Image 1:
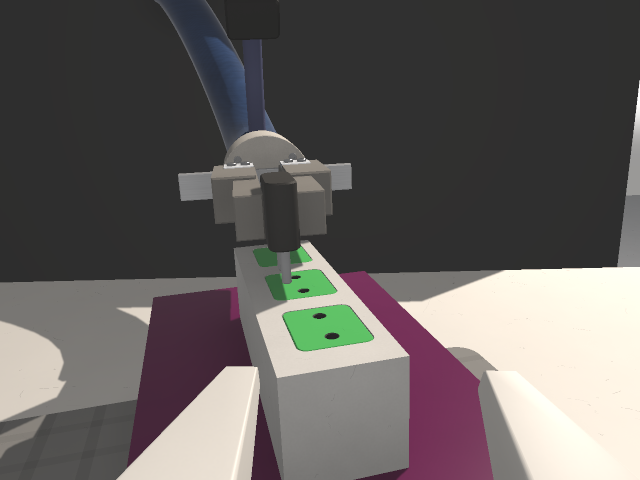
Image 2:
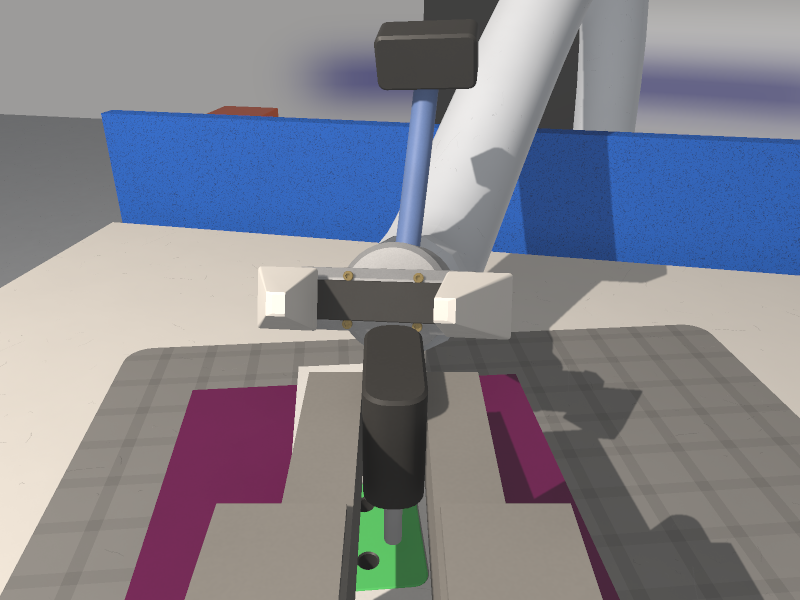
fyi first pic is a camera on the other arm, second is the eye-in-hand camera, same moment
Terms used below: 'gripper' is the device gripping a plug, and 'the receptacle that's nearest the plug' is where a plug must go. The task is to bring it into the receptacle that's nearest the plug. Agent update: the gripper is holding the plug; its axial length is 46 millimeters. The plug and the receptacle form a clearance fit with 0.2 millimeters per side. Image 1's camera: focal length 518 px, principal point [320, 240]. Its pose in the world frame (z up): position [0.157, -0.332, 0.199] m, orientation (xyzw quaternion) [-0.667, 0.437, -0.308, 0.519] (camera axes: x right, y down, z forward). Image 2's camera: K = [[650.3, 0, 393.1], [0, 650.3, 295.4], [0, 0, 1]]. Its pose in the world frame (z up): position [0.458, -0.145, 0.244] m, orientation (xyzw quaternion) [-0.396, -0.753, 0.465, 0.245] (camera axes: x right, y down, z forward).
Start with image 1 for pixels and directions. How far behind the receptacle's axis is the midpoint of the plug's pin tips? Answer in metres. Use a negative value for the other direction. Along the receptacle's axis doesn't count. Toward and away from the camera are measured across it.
-0.0024

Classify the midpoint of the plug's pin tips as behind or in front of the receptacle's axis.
in front

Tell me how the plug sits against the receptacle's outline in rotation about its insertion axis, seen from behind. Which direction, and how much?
Clockwise, 4 degrees

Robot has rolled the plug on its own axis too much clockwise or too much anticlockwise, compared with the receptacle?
clockwise

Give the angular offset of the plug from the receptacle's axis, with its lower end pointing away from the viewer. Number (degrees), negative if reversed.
0

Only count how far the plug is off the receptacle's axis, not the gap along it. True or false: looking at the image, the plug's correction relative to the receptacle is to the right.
True
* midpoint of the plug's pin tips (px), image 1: [284, 275]
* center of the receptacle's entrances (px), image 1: [299, 283]
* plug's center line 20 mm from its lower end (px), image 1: [281, 234]
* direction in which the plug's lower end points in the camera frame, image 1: [0.05, 0.96, 0.28]
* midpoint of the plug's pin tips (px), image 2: [392, 511]
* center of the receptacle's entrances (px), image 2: [366, 531]
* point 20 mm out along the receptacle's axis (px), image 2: [364, 472]
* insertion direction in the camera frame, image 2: [0.00, 0.89, 0.45]
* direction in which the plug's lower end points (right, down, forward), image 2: [-0.01, 0.90, 0.45]
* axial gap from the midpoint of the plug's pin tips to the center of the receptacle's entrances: 0.0052 m
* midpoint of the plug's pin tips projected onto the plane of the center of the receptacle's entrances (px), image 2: [392, 525]
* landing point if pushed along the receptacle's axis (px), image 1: [285, 286]

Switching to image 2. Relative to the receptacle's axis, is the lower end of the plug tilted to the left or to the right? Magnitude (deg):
1° left
